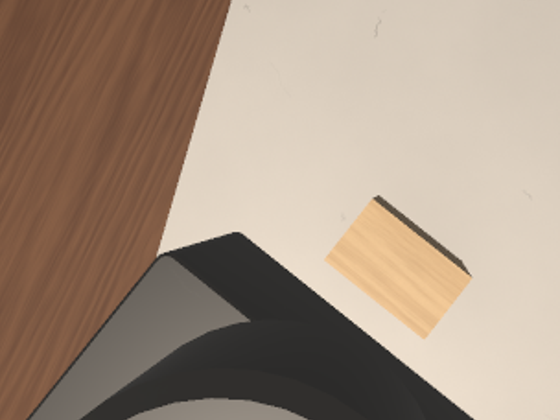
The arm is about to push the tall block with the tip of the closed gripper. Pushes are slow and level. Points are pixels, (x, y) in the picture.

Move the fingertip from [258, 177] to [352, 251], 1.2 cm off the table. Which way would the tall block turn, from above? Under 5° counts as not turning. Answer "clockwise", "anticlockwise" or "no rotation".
anticlockwise
